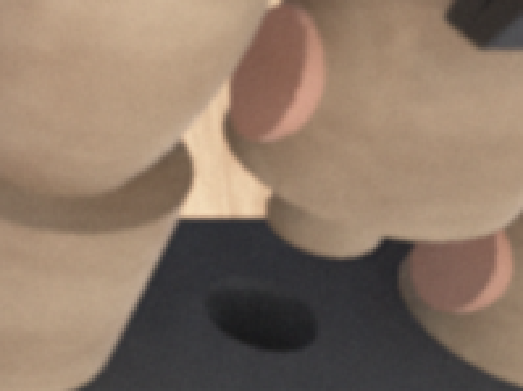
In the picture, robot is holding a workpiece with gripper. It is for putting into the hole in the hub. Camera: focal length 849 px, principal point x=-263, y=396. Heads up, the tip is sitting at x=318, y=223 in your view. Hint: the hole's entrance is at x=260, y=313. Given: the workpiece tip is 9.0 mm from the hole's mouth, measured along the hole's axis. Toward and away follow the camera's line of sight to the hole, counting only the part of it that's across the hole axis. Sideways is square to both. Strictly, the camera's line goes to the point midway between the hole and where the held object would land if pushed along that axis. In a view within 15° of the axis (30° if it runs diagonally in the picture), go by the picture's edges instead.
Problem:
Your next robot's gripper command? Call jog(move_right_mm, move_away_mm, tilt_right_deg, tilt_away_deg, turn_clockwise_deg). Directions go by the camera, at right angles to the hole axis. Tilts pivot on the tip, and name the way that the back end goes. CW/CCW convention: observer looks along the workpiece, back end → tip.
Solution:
jog(0.0, 0.0, 0, 0, 0)

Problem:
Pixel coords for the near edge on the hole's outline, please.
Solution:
x=240, y=342

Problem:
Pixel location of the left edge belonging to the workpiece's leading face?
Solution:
x=265, y=202

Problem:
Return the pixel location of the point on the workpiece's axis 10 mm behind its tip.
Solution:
x=403, y=96

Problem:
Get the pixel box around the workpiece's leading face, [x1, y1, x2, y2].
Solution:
[262, 191, 377, 258]

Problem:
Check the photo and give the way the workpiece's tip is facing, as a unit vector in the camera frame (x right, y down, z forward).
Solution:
[0.00, 0.64, 0.77]

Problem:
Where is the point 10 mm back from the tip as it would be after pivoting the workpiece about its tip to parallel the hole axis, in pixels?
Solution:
x=403, y=96

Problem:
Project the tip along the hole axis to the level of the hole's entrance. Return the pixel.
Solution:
x=259, y=312

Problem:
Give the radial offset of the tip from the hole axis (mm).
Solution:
0.0 mm
